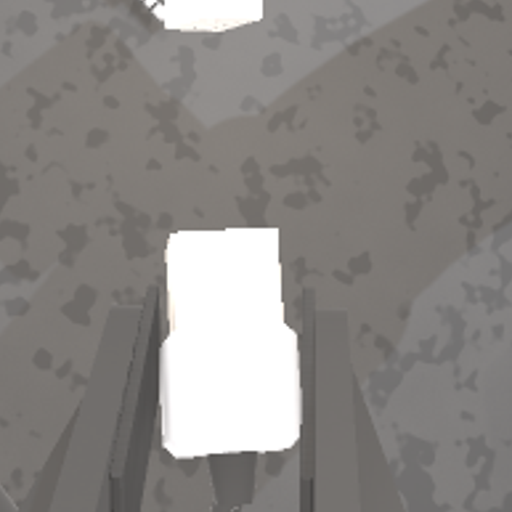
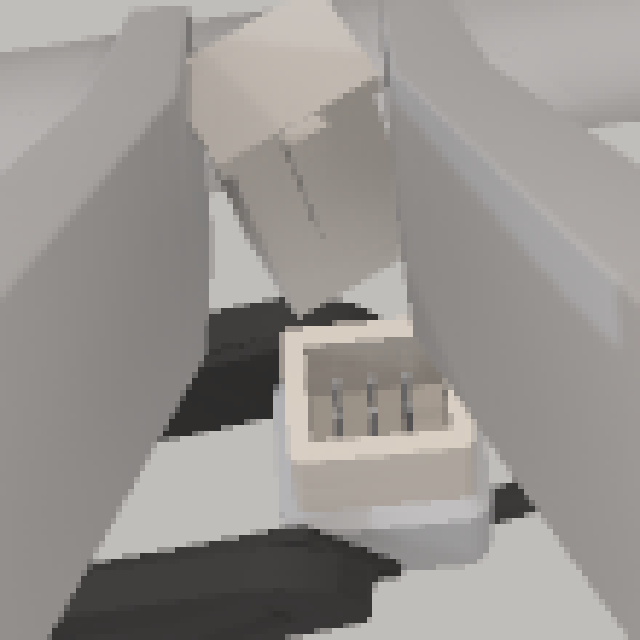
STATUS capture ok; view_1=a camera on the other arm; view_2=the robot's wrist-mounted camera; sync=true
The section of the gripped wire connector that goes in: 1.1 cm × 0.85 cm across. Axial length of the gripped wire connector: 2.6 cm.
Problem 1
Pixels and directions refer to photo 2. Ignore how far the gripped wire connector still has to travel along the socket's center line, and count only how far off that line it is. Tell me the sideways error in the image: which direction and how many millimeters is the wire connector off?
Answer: Left, 2.3 mm

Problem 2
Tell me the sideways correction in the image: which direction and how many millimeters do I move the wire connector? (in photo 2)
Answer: Right, 2.3 mm

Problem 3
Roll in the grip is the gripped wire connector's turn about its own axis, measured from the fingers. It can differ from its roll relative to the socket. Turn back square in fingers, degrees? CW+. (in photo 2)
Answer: +24°

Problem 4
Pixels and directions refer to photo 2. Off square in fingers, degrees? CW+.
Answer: -24°

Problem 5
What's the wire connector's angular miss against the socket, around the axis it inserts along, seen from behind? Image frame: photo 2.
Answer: 24 degrees counterclockwise

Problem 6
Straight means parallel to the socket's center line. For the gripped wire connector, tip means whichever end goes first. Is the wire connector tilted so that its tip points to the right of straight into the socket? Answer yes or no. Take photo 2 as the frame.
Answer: yes

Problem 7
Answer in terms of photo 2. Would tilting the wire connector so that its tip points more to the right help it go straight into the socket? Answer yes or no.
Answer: no
